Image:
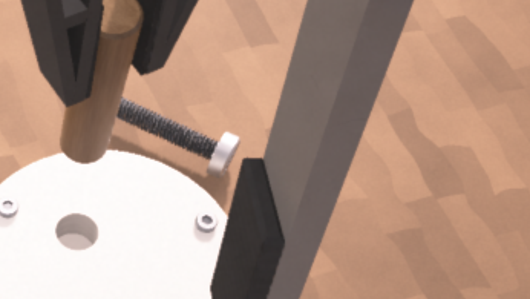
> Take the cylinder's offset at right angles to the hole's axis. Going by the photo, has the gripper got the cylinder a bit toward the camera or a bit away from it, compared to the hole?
A bit away from the camera, 2.9 mm.
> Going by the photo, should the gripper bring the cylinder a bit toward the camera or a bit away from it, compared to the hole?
A bit toward the camera, 2.9 mm.
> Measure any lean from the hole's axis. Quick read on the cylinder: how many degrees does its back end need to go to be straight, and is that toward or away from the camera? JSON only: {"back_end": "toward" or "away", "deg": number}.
{"back_end": "away", "deg": 6}
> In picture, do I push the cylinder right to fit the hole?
Yes
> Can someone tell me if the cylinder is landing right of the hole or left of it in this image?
It's landing left of it.
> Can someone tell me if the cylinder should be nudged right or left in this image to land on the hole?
It should be nudged right.
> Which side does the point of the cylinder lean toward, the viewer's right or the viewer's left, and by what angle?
The viewer's left, 2°
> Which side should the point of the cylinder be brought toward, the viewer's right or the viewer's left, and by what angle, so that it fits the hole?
The viewer's right, 2°
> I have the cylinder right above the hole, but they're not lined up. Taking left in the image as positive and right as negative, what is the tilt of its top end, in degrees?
-2°
